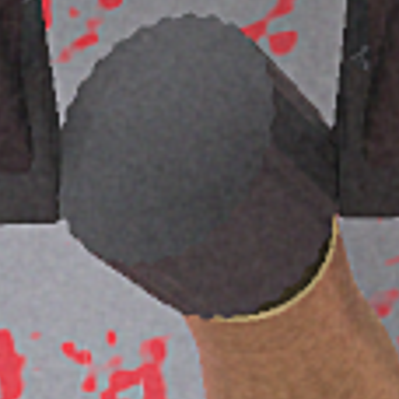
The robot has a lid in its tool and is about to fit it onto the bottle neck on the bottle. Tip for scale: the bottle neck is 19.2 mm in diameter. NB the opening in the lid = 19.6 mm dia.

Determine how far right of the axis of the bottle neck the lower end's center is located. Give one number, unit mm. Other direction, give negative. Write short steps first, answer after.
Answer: Lower end at [234, 203], bottle neck at [245, 235]
Gap along the axis ≈ 6.2 mm
Pushed straight on, it lands at [246, 235]
Its miss has a component of 0.7 px right
Scale that way ≈ 9.67 px/mm
Offset = 0.7 / 9.67 = 0.1 mm
Answer: 0.1
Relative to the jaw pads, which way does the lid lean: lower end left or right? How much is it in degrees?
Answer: right, 29 degrees
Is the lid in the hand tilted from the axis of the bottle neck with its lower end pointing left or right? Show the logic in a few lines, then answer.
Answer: Lower end at [234, 203]
10 mm back along its center line: [183, 160]
If it were straight, that would be at [212, 147]
The difference has a component of 31.5 px left
At about 10.63 px/mm, that's 31.5 / 10.63 = 3.0 mm
Its rear end leans asin(3.0 / 10) = 17° that way, so its lower end points right
Answer: right
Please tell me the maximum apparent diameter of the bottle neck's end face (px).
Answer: 185 px
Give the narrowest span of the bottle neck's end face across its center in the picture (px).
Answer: 160 px
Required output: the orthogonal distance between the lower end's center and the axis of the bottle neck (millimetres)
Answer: 0.1 mm
